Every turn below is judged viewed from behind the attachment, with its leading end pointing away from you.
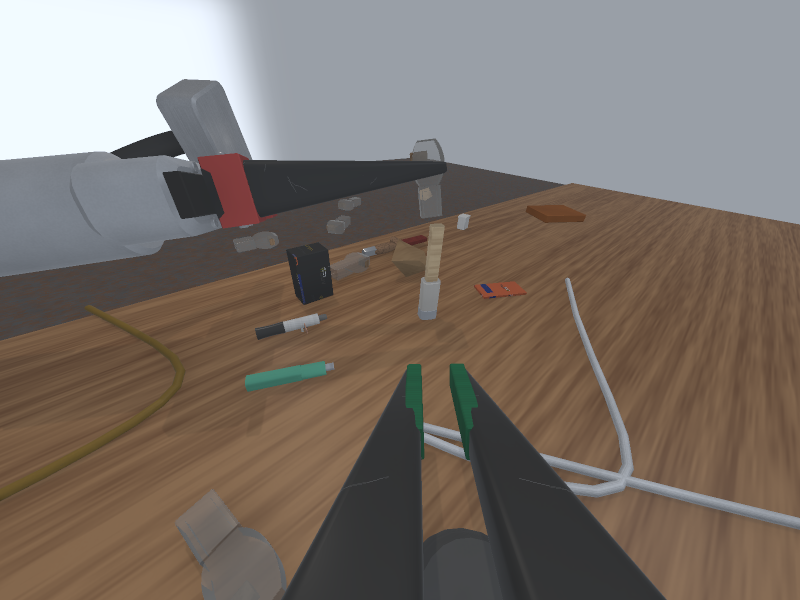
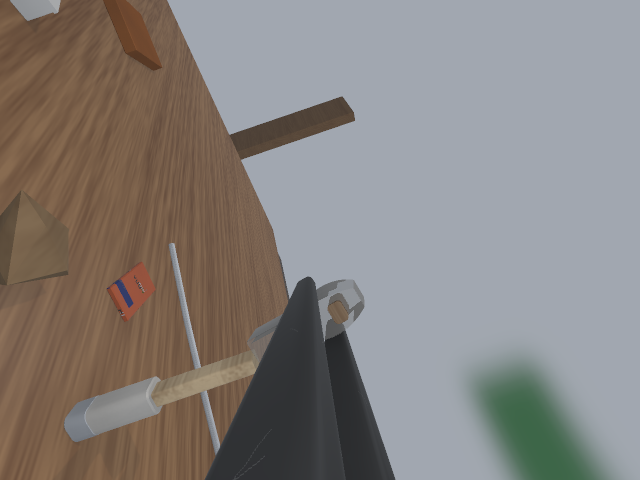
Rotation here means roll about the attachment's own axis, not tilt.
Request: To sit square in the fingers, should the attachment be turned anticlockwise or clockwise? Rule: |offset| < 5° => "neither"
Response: anticlockwise
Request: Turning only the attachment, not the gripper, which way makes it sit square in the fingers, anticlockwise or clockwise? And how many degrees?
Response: anticlockwise, 11°
